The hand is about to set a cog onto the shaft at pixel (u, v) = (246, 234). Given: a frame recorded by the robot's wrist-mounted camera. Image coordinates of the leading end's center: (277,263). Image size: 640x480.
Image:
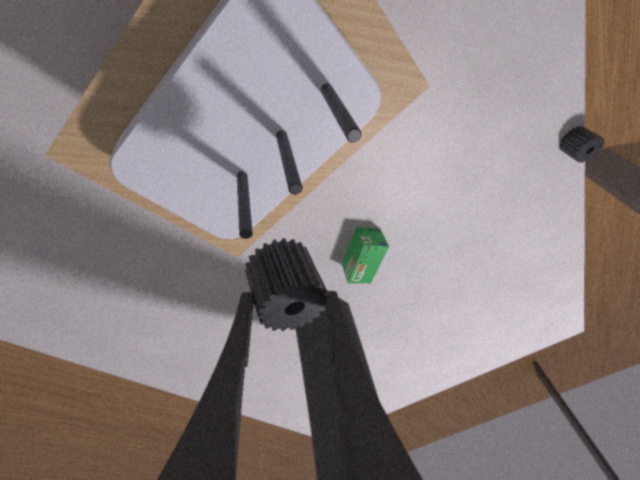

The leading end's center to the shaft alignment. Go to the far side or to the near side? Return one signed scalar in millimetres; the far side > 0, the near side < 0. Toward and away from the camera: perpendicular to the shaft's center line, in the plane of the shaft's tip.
-4.5

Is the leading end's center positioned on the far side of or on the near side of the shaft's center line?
Far side

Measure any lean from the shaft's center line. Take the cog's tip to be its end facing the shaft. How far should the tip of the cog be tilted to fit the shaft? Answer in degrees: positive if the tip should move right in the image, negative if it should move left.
+9°

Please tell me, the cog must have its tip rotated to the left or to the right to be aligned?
To the right.

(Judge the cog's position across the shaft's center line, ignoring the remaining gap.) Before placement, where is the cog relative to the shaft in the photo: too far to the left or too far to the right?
It's too far to the right.

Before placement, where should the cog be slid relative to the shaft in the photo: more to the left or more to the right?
It should be slid more to the left.

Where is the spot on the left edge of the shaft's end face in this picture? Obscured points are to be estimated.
(240,235)

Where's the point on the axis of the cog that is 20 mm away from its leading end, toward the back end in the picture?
(293,305)

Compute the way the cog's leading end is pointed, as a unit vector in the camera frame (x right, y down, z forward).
[-0.34, -0.65, 0.68]

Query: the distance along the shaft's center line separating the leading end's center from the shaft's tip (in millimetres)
12.4 mm

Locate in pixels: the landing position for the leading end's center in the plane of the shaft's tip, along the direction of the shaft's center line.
(274,240)

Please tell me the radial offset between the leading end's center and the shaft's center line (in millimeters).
11.4 mm
